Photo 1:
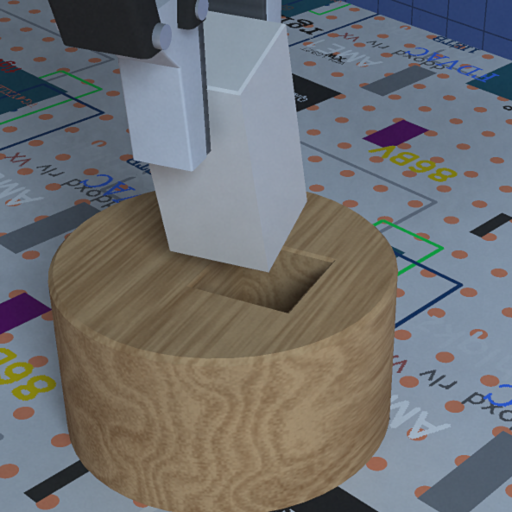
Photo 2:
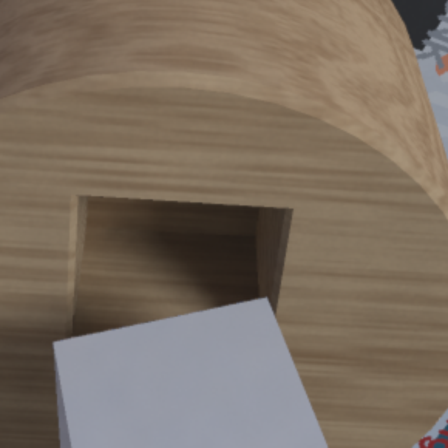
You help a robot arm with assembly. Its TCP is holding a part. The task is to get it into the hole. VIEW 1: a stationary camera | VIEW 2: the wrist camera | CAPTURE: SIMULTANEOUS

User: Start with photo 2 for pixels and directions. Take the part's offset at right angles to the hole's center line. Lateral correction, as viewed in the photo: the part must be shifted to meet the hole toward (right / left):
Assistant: Right

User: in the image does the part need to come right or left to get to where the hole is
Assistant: right

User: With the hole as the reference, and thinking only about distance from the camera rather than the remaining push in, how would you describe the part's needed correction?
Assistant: Closer to the camera

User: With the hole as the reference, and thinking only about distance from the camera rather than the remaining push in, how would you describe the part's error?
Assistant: Further from the camera than the target

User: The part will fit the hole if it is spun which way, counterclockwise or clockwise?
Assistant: clockwise

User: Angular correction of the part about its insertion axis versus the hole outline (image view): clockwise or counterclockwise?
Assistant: clockwise

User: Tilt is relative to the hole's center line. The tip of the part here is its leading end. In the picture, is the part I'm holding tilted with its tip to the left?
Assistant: Yes
